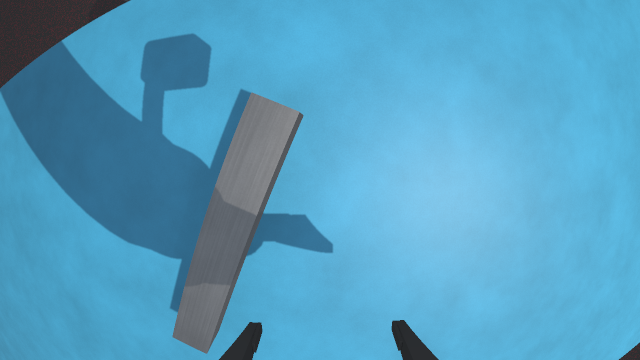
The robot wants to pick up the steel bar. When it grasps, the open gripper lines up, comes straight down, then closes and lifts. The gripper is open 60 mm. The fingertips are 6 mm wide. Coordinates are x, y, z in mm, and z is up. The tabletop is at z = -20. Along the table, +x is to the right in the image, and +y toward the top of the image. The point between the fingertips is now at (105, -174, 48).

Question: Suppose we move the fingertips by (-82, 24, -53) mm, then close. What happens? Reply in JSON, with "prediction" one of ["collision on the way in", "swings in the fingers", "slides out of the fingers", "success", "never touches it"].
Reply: {"prediction": "collision on the way in"}

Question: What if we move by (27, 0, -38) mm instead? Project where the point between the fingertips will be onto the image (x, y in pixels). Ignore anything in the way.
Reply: (372, 287)
